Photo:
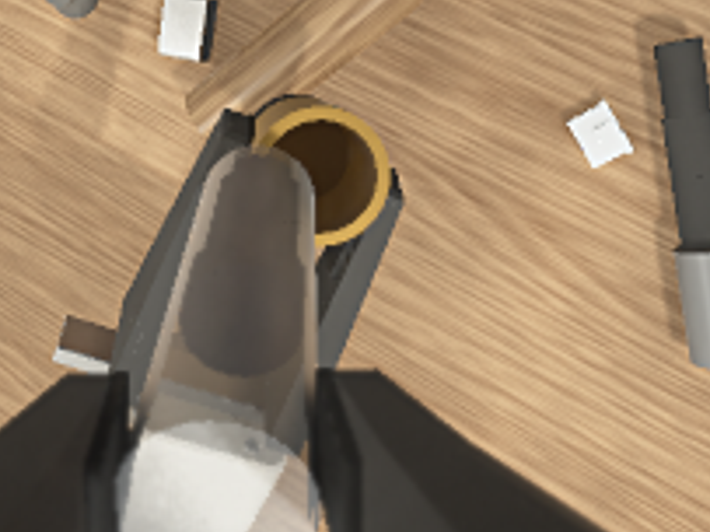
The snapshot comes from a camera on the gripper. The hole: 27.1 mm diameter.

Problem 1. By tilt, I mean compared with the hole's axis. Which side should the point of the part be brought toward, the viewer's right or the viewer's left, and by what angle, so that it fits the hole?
The viewer's left, 5°
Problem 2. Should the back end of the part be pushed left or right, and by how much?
Right, 5°
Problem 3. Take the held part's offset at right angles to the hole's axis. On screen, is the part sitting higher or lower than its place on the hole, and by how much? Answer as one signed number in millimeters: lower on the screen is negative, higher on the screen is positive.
-4.2 mm
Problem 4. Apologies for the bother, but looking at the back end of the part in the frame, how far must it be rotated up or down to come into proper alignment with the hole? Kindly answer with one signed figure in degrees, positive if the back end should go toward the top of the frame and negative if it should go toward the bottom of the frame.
+12°
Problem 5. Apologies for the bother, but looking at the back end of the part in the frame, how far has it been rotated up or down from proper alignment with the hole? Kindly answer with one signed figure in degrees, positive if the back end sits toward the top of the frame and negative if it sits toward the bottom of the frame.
-12°
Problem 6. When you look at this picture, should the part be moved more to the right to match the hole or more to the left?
right
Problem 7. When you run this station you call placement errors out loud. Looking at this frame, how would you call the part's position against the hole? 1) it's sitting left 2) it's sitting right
1
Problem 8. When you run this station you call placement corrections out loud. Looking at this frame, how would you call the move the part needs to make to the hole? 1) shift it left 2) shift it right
2
